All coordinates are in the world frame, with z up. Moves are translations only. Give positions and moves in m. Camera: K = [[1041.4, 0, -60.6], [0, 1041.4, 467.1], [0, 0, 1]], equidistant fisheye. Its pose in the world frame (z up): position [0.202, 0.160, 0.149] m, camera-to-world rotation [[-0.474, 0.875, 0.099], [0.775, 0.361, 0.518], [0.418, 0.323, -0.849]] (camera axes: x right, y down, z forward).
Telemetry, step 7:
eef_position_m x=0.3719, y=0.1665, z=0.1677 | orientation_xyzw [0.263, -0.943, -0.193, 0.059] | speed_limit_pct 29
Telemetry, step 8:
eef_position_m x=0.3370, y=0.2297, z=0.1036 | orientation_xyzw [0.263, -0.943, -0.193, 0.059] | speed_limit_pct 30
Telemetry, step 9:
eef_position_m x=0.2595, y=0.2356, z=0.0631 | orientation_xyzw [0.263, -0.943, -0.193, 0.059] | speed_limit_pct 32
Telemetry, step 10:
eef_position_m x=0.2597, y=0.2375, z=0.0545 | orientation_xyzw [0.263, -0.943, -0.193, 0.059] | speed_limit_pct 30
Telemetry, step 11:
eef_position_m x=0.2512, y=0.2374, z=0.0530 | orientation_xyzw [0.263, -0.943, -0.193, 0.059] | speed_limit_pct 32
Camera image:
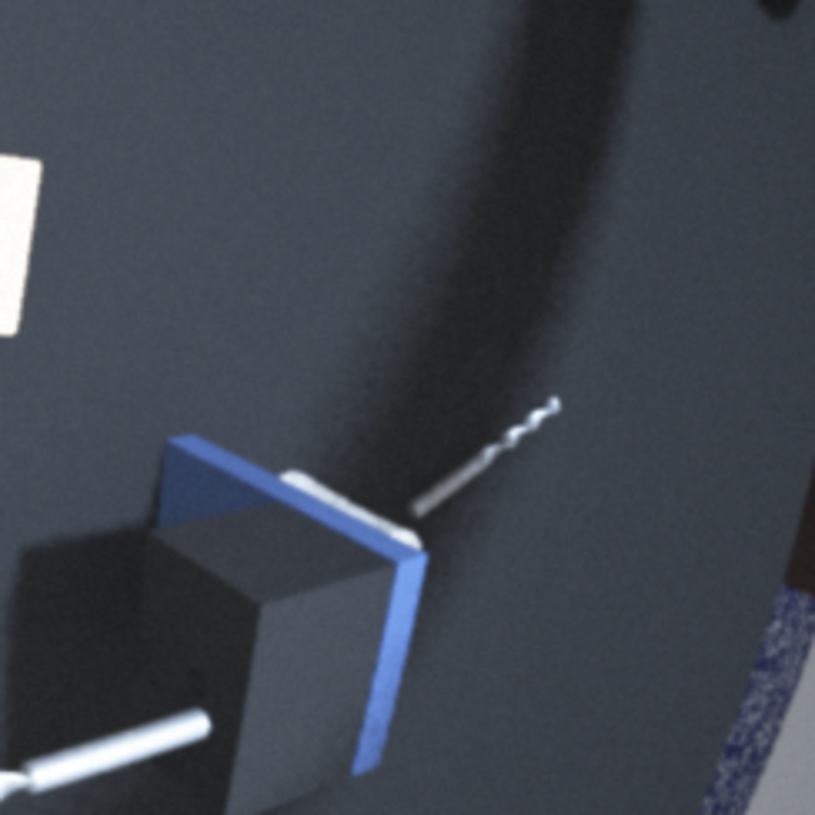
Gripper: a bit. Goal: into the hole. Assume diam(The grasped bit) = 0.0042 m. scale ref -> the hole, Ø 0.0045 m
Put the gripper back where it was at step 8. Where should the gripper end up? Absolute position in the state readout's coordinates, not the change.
x=0.3370, y=0.2297, z=0.1036
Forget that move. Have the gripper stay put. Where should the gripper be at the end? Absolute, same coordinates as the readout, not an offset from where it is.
x=0.2512, y=0.2374, z=0.0530
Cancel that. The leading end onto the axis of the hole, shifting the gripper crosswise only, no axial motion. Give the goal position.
x=0.2515, y=0.2376, z=0.0438
